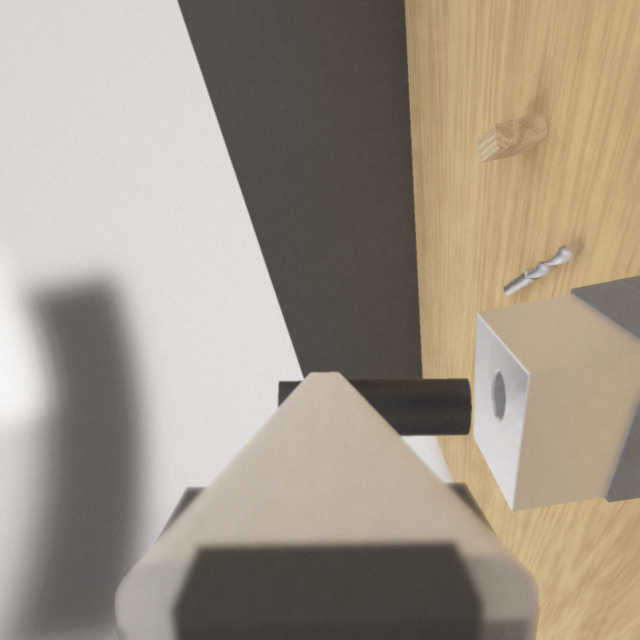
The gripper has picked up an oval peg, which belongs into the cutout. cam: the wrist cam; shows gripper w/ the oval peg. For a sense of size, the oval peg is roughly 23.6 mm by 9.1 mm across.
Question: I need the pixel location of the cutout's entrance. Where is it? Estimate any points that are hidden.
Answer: (498, 396)

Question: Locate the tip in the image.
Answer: (467, 406)

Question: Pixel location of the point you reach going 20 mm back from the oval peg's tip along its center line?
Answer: (418, 407)

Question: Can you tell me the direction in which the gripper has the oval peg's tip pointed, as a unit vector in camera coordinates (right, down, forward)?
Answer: [1.00, -0.01, 0.01]

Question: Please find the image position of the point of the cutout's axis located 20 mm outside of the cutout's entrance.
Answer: (446, 405)

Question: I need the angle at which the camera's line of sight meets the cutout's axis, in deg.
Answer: 71

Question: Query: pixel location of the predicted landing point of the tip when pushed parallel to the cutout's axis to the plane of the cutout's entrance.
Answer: (493, 402)

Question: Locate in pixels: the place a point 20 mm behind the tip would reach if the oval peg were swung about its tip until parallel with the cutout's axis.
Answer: (418, 415)

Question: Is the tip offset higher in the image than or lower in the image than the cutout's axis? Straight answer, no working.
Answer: Lower

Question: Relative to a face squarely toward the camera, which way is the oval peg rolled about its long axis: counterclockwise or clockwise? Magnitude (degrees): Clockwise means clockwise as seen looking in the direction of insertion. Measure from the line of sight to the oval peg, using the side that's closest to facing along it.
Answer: 19° clockwise

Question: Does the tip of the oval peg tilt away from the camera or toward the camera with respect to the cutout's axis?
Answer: Away

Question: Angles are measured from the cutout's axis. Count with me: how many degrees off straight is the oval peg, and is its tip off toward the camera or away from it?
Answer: 7 degrees, away from the camera.

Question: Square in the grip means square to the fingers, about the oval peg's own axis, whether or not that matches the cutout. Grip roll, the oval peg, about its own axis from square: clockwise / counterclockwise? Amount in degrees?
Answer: 8° counterclockwise

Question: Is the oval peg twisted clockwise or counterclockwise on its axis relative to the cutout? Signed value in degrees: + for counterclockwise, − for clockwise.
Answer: 26

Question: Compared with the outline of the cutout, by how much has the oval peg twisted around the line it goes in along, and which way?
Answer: Anticlockwise, 26°.

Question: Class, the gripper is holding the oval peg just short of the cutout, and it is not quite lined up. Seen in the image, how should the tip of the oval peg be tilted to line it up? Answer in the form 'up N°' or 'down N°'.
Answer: up 9°

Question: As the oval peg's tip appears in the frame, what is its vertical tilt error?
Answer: Tip tilted down

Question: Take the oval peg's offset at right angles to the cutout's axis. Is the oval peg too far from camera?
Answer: Yes
